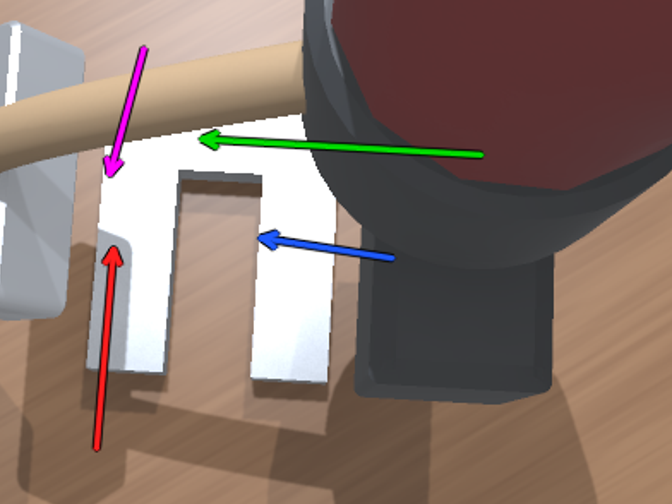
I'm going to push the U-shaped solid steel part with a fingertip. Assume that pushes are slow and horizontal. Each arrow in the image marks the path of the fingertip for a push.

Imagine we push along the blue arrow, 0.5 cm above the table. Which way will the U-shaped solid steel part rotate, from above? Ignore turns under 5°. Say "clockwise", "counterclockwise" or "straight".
straight
